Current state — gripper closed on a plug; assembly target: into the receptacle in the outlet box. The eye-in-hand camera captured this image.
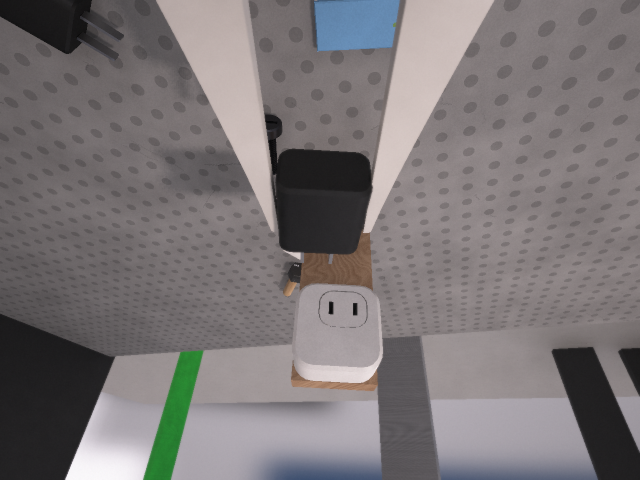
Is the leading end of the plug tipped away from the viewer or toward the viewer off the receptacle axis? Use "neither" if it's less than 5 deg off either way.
neither
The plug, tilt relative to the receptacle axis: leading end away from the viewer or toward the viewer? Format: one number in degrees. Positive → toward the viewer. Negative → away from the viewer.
0
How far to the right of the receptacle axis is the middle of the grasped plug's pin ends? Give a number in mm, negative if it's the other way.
-15.8
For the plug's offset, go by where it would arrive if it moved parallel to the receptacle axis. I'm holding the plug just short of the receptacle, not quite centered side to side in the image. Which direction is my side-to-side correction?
Rightward.
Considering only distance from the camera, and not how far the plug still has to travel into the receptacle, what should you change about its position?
Move it closer to the camera
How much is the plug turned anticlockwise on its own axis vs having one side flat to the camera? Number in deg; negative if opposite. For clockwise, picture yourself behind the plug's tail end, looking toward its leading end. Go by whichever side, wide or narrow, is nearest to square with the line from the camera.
4
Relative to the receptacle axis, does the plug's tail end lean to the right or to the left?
Right
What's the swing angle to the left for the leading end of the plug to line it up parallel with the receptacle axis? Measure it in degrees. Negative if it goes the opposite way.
-2
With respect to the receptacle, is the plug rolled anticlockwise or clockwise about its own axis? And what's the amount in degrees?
Anticlockwise, 2 deg
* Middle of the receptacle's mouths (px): [343, 308]
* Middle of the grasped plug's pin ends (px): [316, 258]
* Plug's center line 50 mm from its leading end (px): [323, 177]
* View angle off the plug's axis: 33 deg
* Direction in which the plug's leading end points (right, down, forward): [-0.06, 0.59, 0.81]
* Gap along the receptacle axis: 34.6 mm
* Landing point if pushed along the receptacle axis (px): [315, 292]
